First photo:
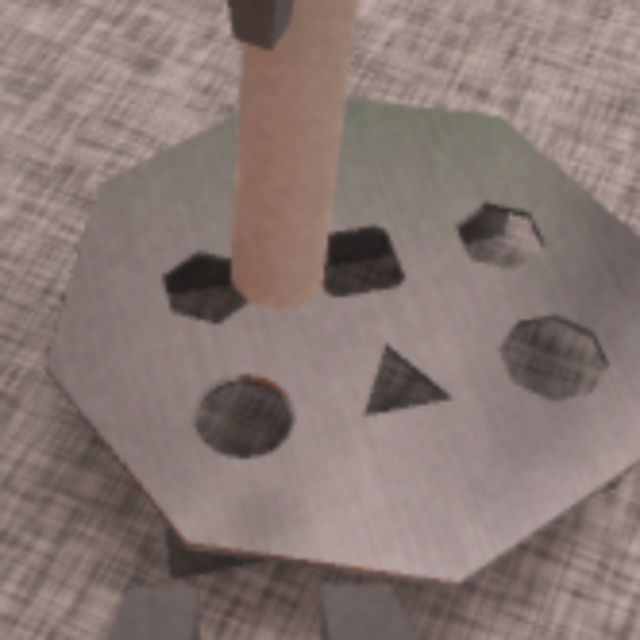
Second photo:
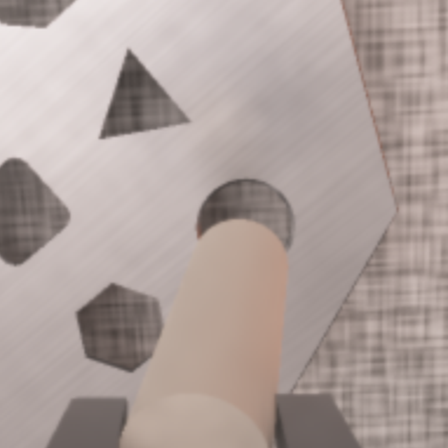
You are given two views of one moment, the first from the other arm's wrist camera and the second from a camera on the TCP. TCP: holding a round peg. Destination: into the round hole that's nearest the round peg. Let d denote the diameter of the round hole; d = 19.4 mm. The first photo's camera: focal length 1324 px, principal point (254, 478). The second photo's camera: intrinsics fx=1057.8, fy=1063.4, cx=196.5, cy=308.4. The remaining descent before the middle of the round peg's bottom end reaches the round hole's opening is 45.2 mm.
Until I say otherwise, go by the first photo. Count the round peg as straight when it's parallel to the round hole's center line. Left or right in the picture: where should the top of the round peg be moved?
Left
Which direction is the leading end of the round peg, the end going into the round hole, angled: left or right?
left
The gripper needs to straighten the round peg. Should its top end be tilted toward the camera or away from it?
toward
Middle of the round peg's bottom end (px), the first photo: (276, 274)
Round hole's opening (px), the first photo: (244, 415)
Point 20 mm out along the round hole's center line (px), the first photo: (244, 357)
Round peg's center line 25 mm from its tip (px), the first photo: (286, 165)
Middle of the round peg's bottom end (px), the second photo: (239, 266)
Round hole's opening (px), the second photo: (245, 227)
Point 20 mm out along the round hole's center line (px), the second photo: (248, 254)
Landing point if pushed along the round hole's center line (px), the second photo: (235, 203)
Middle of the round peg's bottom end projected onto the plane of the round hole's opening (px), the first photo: (271, 417)
